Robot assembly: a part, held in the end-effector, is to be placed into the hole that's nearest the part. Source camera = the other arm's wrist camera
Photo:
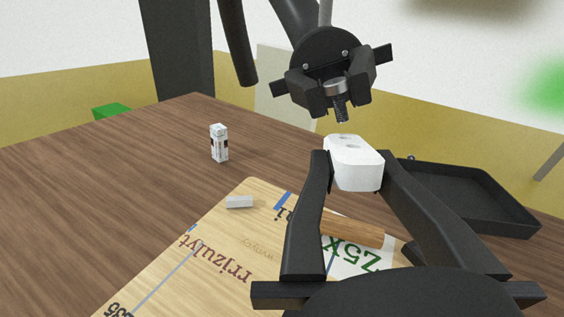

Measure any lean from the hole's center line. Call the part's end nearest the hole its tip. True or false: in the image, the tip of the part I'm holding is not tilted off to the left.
True
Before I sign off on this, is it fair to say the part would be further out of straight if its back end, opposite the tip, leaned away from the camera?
No
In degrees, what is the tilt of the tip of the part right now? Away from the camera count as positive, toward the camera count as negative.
+12°
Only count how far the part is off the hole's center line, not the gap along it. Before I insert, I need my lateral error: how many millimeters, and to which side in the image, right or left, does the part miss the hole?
2.7 mm, left
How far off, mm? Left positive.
2.7 mm
